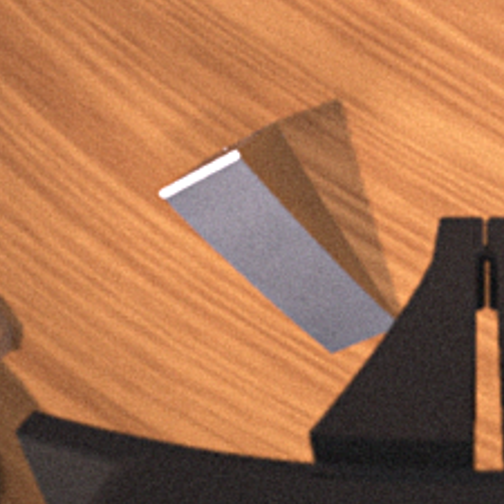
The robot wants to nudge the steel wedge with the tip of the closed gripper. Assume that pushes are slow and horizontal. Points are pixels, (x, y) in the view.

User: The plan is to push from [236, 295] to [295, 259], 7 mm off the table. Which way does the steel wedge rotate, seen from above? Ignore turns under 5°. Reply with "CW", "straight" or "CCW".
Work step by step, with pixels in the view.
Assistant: In the view, it goes mostly right.
The center of mass is at [274, 228]. Projected to the push's height, it's at [280, 220].
The push's line passes below the center of mass.
Pushing right, below the center of mass, turns it counterclockwise.
Answer: CCW
